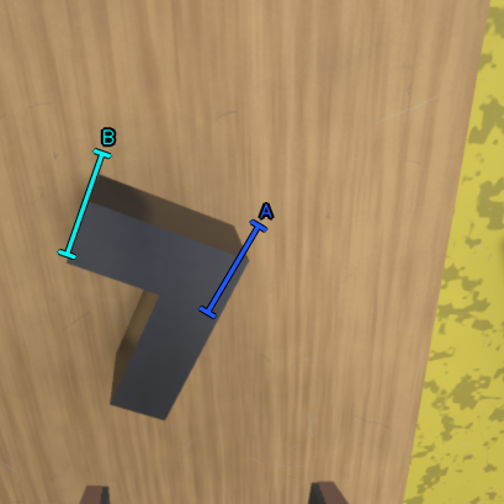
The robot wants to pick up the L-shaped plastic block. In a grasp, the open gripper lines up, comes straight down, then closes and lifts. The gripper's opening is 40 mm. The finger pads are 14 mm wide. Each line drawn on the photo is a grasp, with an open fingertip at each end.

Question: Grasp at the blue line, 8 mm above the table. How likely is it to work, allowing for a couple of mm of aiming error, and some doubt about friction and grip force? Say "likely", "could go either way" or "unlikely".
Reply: unlikely
